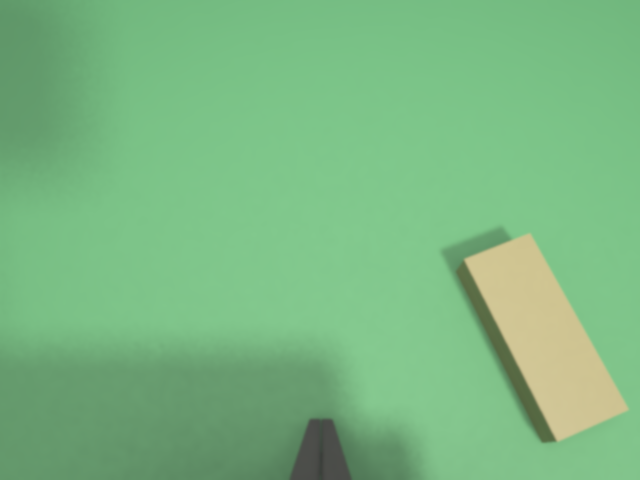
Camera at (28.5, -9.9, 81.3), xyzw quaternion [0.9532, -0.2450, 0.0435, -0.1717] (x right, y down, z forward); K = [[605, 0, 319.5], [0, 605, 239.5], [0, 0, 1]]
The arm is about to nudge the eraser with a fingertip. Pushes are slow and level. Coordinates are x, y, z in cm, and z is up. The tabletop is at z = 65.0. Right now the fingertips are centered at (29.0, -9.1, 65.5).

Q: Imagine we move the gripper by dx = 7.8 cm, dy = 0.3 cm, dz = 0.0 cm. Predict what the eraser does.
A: It slides, and turns clockwise by about 50° (seen from above).
